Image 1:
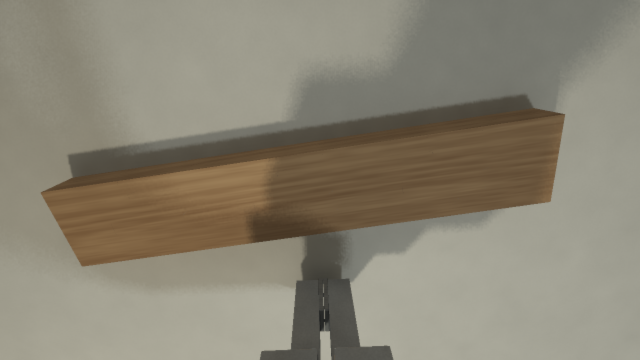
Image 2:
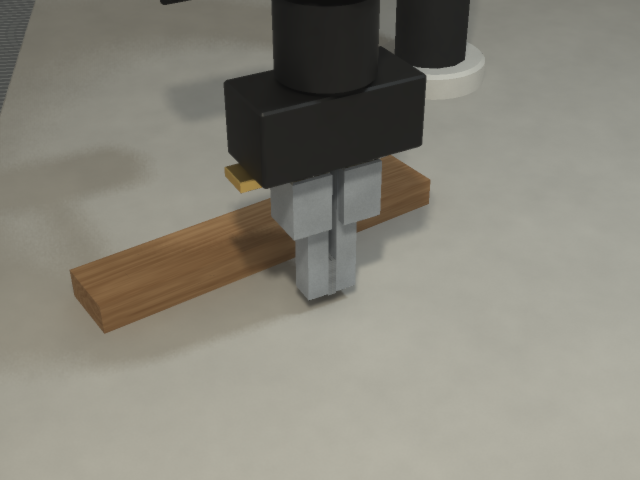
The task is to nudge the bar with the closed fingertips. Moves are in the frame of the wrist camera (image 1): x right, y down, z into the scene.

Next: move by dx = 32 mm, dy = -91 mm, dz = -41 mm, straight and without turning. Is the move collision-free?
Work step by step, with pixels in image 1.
Path of the gripper's tip: (323, 288) to (398, 112)
Height above the table: 7 mm to 12 mm
After 39 mm, a finger hits the bar at (317, 233).
Answer: No.
